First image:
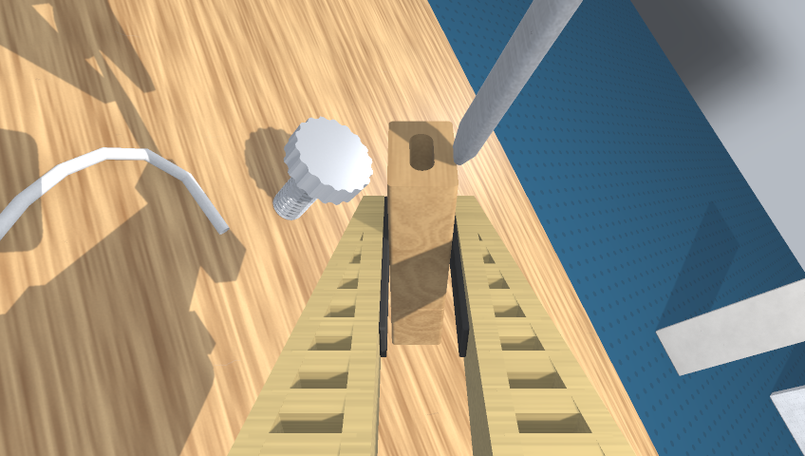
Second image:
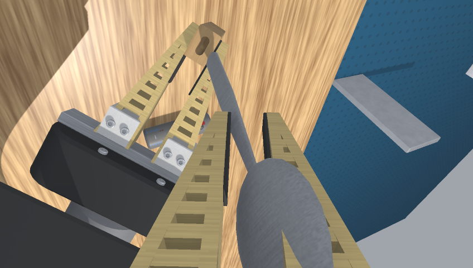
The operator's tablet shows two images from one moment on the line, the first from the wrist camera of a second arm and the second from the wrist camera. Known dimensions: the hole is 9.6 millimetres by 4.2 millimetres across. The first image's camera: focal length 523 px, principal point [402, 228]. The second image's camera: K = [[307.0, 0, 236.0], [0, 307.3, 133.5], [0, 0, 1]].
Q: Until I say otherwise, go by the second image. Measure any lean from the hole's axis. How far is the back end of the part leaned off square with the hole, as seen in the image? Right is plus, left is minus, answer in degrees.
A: 12.8°

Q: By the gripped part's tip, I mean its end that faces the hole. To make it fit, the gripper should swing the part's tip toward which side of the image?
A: Right

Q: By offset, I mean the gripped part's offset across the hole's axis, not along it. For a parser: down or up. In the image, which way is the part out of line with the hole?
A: down

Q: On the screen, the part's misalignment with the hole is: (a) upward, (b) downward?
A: (b) downward

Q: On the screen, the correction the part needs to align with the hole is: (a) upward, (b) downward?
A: (a) upward

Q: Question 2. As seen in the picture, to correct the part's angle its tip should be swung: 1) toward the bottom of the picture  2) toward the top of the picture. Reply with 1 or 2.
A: 1

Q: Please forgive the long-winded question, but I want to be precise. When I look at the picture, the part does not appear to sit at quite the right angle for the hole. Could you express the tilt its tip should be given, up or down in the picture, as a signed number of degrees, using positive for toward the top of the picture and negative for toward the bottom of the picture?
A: -15.8°

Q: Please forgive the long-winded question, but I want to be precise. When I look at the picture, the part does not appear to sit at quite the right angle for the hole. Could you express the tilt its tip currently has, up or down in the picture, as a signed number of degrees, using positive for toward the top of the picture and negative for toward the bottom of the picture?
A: +15.8°

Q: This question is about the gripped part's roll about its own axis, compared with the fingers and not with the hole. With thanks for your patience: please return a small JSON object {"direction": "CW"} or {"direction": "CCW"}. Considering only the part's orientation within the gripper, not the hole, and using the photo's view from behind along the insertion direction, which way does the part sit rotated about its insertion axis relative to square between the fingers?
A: {"direction": "CW"}

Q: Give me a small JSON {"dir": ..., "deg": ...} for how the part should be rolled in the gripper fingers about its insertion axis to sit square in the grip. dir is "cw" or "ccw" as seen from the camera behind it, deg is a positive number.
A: {"dir": "ccw", "deg": 33.2}

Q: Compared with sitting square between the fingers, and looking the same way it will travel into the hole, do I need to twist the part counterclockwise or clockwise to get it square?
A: counterclockwise

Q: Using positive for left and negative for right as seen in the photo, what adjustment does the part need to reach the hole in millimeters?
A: +4.1 mm
